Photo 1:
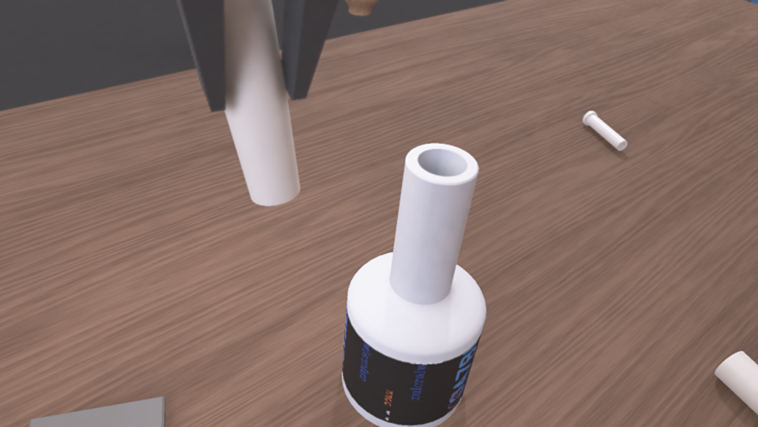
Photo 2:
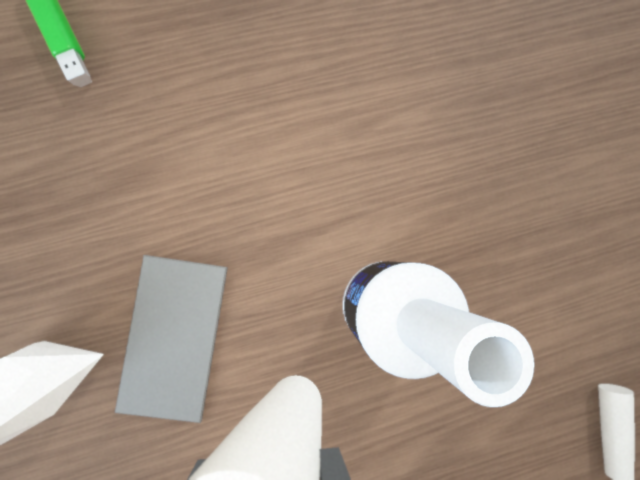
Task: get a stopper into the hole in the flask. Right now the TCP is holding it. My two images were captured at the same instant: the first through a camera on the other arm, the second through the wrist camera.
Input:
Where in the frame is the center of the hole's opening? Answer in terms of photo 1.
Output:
(442, 162)

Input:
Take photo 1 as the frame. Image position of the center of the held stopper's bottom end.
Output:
(275, 192)

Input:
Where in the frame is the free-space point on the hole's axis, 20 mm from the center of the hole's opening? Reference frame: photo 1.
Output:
(456, 86)

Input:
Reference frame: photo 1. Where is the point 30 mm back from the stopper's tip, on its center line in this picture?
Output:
(243, 46)

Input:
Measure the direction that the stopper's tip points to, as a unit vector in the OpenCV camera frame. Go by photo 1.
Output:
[0.08, 0.83, 0.55]

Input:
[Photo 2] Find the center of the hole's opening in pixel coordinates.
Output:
(495, 365)

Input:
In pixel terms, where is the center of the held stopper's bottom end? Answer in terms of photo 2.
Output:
(295, 403)

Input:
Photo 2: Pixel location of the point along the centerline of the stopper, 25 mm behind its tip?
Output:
(269, 466)

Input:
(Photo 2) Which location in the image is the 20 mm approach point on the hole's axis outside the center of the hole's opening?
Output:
(573, 408)

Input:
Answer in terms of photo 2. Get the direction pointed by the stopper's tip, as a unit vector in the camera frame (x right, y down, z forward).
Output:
[0.05, 0.19, 0.98]

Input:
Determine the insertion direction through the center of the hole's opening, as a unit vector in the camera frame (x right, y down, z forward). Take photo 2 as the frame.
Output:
[-0.07, 0.05, 1.00]

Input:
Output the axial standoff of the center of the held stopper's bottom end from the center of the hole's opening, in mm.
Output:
4 mm

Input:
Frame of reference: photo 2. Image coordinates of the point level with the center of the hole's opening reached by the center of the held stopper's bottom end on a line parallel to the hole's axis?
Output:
(295, 394)

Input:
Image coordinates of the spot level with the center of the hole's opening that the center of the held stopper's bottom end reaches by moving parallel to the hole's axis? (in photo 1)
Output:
(276, 207)

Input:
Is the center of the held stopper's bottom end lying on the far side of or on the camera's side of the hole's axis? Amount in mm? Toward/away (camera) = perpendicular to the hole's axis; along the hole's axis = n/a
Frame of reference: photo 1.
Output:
camera's side, 23 mm

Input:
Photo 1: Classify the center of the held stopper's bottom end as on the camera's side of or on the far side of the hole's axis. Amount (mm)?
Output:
camera's side, 23 mm

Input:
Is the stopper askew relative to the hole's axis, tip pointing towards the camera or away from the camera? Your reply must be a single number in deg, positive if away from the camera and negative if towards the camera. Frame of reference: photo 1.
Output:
-4.6

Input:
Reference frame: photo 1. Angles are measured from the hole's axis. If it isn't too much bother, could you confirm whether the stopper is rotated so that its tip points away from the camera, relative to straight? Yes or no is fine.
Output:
No

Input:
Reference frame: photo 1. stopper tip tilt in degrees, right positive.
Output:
9.9

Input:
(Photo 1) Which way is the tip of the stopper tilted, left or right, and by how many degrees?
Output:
Right, 9.9 degrees

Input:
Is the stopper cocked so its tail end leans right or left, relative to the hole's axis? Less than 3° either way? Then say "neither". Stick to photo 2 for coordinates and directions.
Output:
left

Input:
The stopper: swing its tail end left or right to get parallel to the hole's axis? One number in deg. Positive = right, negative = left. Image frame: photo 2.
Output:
6.9
